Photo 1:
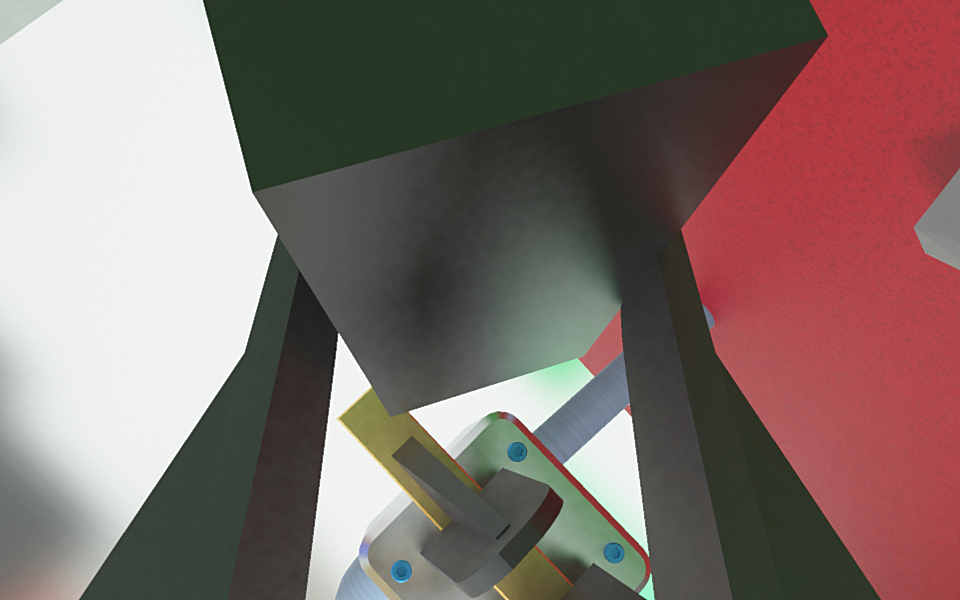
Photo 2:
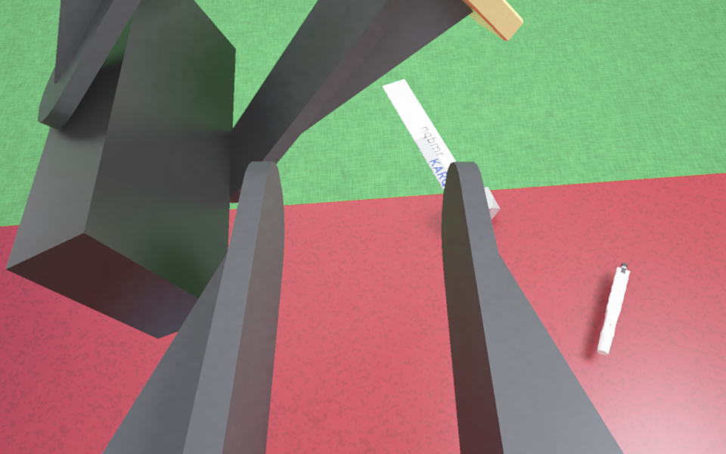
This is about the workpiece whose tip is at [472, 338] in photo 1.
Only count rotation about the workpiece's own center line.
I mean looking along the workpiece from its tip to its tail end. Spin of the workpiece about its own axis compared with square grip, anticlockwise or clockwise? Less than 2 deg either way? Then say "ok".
Clockwise
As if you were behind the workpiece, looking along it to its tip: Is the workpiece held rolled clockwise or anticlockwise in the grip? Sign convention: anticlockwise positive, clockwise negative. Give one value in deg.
18
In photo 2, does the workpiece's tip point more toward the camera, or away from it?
Toward
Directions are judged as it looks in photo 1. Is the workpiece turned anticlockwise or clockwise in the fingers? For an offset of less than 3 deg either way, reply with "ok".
Anticlockwise
